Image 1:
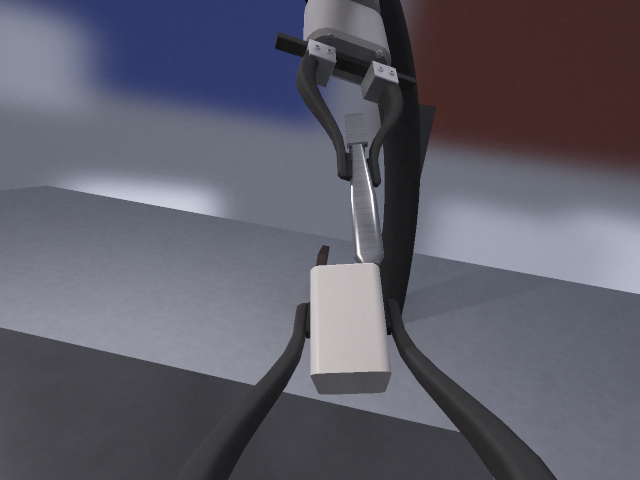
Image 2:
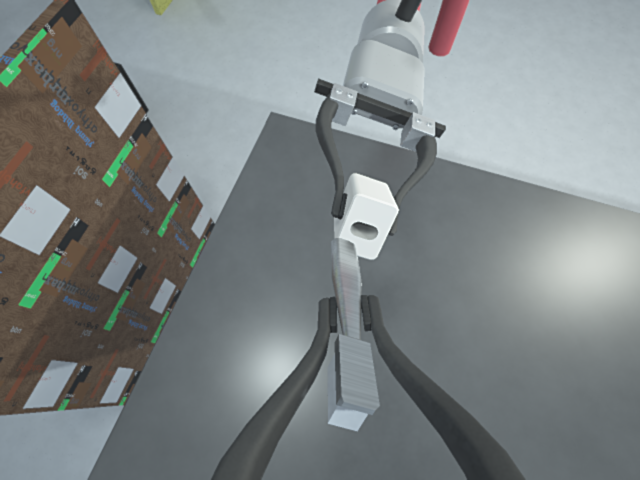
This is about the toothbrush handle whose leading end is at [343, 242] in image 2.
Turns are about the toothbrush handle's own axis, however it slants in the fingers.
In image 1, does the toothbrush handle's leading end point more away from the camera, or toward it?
Toward
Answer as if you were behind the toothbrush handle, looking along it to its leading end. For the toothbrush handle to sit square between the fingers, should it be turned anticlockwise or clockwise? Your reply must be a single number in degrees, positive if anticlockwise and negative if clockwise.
25.4
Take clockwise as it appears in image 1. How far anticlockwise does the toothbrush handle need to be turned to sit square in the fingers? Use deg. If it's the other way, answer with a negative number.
-25.4
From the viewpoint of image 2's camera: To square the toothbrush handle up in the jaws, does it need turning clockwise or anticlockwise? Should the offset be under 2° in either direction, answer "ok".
Anticlockwise
